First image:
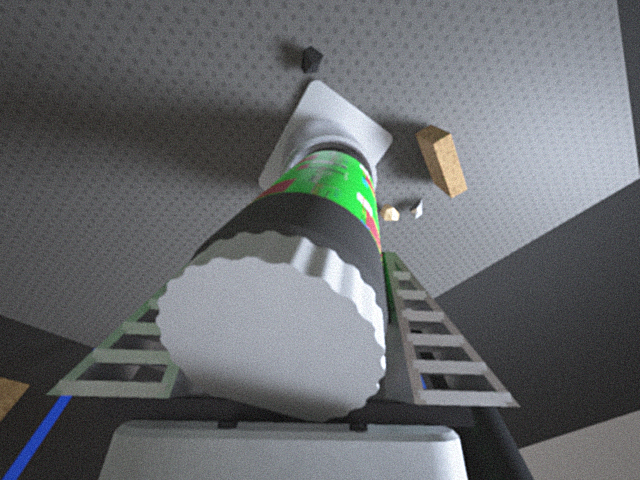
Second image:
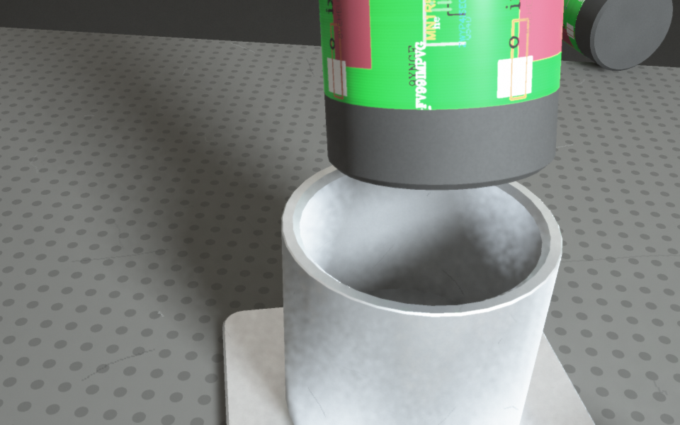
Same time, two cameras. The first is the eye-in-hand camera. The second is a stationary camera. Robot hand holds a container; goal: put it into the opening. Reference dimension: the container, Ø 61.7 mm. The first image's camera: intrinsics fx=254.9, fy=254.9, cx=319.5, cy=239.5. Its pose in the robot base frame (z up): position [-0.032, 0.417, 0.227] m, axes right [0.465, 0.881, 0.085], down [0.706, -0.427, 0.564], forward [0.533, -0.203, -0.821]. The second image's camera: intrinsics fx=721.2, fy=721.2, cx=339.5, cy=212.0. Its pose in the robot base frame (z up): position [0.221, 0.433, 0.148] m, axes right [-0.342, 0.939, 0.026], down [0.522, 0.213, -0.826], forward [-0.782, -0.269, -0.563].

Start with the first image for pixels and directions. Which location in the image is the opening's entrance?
(328, 186)
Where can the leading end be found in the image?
(331, 189)
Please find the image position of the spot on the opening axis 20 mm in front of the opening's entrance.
(331, 196)
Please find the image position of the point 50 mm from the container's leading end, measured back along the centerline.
(322, 214)
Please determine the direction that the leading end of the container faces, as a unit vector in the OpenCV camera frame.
[0.15, -0.46, 0.87]
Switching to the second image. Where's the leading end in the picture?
(439, 158)
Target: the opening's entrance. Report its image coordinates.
(420, 220)
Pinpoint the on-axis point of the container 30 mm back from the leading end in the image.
(439, 47)
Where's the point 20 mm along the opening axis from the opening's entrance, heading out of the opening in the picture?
(426, 160)
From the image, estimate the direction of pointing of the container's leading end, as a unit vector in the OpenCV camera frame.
[0.05, 0.94, 0.33]
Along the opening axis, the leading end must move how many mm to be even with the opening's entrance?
19.0 mm
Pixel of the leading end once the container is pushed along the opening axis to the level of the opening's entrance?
(432, 214)
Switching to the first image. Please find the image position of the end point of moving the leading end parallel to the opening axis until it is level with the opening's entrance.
(329, 180)
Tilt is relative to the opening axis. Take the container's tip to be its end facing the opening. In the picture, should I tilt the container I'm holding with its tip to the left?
Yes
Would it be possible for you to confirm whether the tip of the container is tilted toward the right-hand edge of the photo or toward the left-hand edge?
It is tilted toward the right-hand edge.
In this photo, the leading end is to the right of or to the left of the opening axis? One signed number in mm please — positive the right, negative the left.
1.7
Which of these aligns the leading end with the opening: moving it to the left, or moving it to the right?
left
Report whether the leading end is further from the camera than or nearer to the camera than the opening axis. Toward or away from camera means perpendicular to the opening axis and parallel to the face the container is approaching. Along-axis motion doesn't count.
nearer
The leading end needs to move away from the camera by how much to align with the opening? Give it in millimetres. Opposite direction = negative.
4.7
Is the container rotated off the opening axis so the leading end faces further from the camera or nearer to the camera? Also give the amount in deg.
further, 11°
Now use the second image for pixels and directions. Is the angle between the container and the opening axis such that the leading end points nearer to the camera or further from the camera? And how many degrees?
nearer, 14°
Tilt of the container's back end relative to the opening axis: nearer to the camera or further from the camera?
further
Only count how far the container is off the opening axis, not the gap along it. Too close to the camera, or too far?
Too far.
